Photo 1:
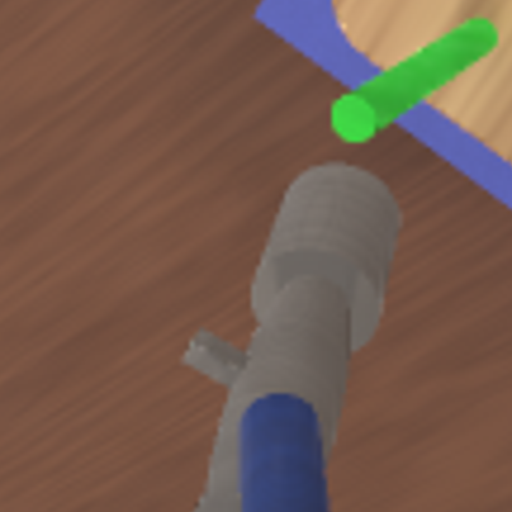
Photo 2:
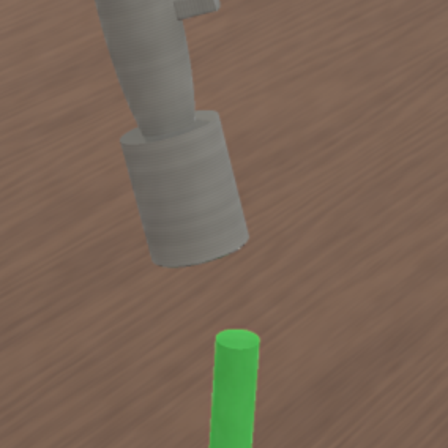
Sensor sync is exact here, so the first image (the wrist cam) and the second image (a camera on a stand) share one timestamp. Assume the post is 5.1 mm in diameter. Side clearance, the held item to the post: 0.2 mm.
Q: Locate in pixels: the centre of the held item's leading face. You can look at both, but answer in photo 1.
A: [341, 213]
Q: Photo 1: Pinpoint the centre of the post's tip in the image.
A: [353, 118]
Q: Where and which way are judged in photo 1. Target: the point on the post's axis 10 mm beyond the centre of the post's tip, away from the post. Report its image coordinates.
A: [316, 142]
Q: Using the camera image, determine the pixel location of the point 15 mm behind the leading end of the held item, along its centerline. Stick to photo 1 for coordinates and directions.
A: [316, 299]
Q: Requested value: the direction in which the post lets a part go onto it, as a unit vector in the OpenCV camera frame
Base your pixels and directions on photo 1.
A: [0.48, -0.16, 0.86]
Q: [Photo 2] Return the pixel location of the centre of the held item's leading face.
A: [200, 250]
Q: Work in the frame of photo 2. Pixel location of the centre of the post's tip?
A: [237, 339]
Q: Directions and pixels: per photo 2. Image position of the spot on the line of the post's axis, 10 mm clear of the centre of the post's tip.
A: [242, 263]
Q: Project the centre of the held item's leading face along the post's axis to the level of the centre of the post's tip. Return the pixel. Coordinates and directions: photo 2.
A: [197, 314]
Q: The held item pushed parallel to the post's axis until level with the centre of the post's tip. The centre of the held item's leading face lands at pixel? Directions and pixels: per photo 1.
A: [372, 189]
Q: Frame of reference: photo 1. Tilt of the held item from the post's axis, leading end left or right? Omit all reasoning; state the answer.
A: left
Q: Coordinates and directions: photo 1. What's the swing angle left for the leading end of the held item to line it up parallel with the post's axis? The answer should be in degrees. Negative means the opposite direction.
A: -13
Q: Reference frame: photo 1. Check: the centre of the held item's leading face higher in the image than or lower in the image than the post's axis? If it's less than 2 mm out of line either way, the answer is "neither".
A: lower
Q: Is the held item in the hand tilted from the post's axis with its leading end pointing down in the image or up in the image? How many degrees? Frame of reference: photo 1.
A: 12° up
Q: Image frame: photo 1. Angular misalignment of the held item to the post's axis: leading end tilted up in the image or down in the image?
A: up
